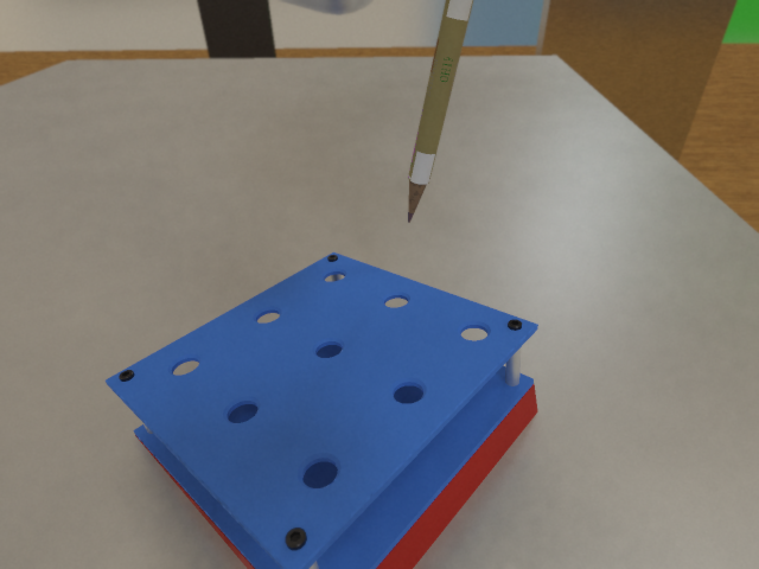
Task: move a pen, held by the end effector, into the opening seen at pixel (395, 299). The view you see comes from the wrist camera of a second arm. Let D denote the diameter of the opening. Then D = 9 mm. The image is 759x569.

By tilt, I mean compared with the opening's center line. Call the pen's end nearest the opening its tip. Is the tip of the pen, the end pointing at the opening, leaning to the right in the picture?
No

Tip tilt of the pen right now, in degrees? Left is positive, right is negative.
+16°

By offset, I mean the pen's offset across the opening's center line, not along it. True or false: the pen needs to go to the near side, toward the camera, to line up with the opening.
True

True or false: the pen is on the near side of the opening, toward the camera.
False

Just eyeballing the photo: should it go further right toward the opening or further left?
It should go further left.

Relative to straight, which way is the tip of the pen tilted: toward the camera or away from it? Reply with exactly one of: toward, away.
away
